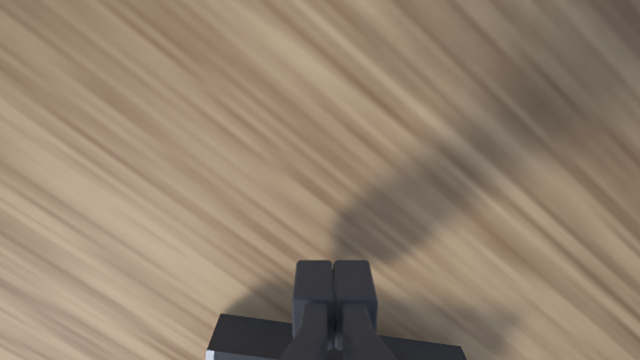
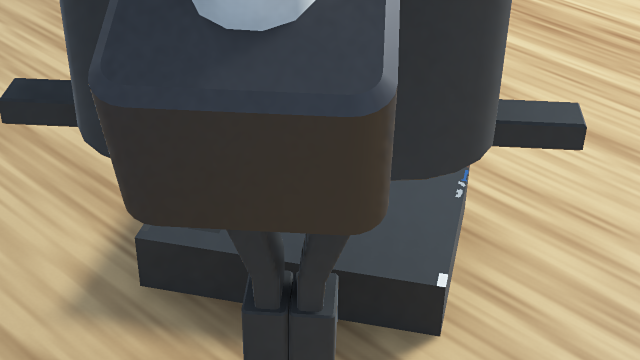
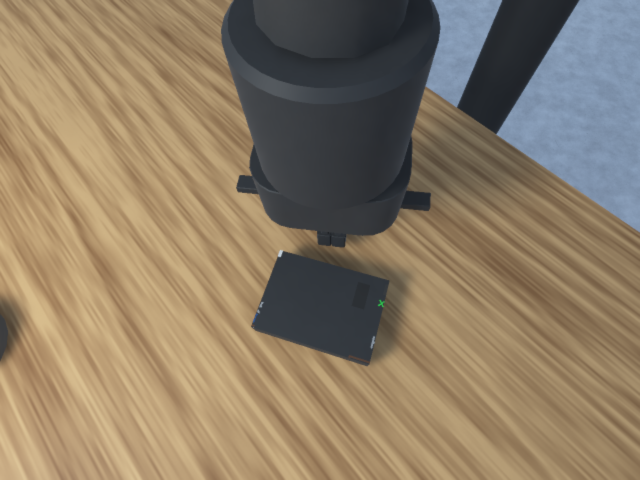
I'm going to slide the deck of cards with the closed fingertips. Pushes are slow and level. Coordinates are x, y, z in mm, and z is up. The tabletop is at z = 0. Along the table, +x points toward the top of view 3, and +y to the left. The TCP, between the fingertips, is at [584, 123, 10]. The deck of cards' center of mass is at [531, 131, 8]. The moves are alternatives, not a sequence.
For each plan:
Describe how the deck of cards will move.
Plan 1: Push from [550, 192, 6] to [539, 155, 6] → It slides along with almost no turn.
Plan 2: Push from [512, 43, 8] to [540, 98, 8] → It slides, and turns counterclockwise by about 15° (seen from above).
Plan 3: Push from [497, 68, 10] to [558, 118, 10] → It slides, and turns counterclockwise by about 40° (seen from above).
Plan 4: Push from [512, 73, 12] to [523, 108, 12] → It slides along with almost no turn.
